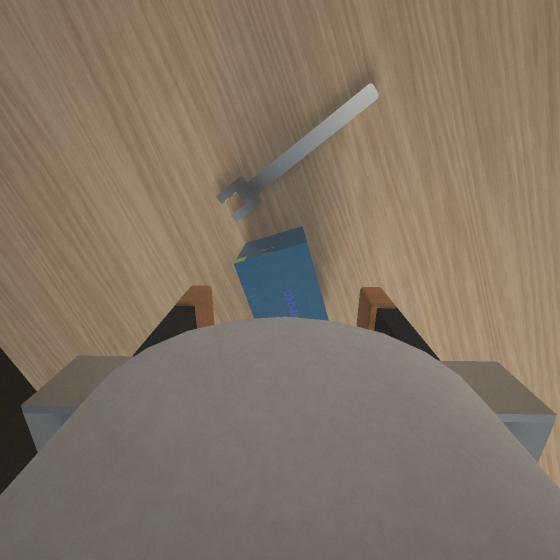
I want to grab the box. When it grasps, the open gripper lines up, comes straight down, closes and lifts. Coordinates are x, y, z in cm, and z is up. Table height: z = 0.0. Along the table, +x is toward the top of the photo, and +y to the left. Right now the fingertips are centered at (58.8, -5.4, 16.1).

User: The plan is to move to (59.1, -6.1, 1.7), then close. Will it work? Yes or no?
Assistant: No
